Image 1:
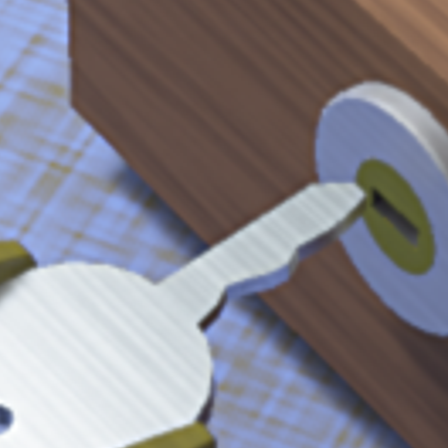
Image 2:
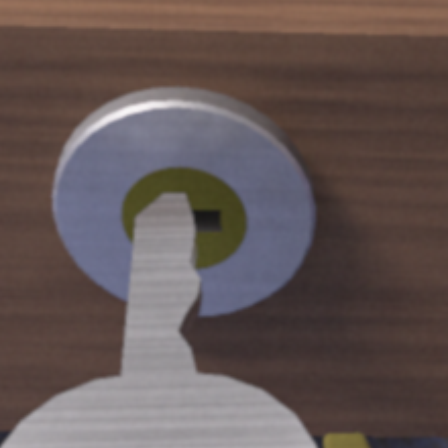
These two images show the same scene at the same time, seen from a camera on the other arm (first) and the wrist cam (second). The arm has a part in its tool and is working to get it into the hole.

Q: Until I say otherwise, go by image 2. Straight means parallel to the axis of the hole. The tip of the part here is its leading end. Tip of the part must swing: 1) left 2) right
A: 2
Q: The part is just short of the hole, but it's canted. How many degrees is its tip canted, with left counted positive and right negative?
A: +2°
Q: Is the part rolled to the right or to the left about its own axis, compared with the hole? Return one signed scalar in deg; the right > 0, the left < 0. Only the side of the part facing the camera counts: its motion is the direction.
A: -2
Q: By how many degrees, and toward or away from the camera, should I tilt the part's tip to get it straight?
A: 6 degrees, away from the camera.
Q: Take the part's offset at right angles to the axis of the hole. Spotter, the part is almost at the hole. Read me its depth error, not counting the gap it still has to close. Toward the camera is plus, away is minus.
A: +5.4 mm
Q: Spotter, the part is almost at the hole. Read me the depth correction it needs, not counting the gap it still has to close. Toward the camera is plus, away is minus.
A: -5.4 mm
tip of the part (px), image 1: (359, 196)
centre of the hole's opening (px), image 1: (394, 217)
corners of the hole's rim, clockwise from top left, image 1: (372, 185), (419, 229), (417, 249), (371, 205)
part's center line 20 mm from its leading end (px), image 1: (197, 301)
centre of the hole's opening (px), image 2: (184, 220)
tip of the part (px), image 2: (175, 202)
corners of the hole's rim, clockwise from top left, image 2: (146, 208), (220, 209), (221, 232), (148, 231)
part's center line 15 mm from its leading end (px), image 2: (167, 320)
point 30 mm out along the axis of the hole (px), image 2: (159, 438)
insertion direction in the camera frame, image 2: [0.00, -0.76, 0.65]
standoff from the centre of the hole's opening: 0.47 cm
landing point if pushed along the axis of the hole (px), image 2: (179, 173)
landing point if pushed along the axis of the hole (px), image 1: (396, 176)
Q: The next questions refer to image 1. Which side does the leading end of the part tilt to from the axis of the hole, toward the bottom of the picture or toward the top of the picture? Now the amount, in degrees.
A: 5° up
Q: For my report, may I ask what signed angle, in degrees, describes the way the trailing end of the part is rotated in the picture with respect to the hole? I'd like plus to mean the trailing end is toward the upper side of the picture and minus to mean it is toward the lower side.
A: -5°
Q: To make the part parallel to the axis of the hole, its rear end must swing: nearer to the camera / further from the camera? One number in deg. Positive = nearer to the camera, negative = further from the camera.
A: 4
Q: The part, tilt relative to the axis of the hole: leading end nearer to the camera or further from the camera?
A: nearer
